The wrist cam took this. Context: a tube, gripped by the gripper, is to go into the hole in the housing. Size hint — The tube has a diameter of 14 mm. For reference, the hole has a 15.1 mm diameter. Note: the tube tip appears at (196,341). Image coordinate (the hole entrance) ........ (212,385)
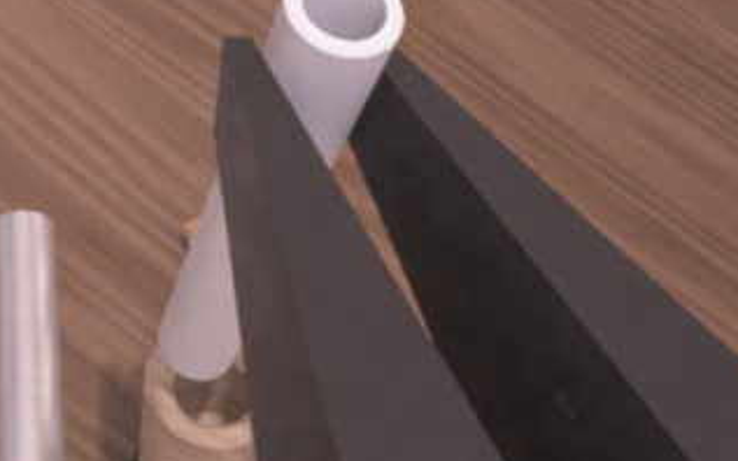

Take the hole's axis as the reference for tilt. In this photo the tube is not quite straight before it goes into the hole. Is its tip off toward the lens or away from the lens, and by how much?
Away from the lens, 13°
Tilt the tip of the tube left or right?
Right
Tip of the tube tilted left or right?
Left
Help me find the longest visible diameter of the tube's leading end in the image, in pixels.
80 px
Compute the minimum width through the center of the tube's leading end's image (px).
70 px
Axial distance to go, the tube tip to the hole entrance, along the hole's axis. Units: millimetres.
14 mm
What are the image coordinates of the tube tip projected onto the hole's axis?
(217,341)
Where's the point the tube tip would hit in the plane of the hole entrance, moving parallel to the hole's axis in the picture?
(192,385)
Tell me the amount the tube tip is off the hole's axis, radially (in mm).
4 mm
